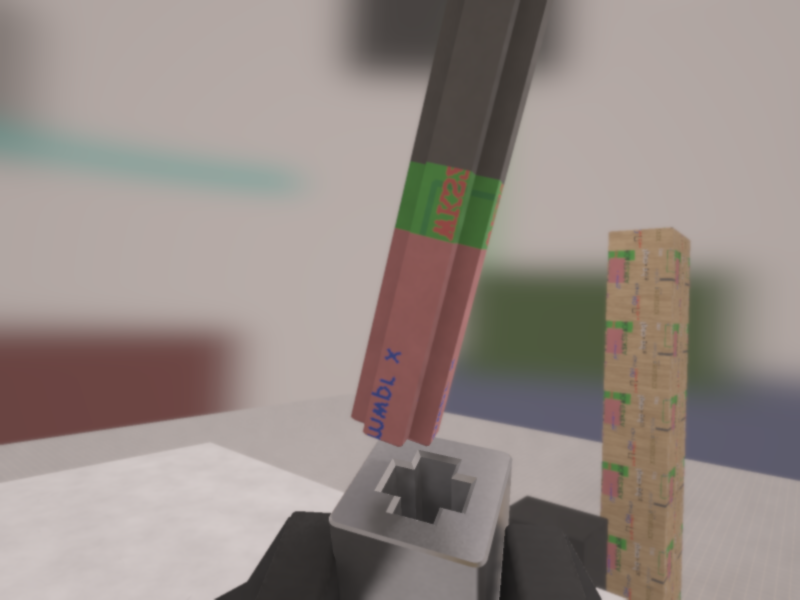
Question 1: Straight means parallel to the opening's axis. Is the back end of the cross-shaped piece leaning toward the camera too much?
No
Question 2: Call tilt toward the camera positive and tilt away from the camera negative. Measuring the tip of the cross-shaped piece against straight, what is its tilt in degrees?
+13°
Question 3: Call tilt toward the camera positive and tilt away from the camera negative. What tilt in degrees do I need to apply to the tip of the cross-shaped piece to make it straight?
-13°
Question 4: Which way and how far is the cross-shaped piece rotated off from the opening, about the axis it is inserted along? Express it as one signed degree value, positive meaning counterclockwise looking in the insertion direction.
+2°
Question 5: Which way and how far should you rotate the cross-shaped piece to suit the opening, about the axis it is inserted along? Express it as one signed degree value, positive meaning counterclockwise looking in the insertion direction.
-2°
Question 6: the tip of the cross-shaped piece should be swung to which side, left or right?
right
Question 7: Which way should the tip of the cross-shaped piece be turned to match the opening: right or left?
Right
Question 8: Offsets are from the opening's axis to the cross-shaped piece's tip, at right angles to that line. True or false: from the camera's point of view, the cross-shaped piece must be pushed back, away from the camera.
False
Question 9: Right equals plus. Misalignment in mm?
-4 mm
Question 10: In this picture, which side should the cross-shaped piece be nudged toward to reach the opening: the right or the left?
It should be nudged toward the right.
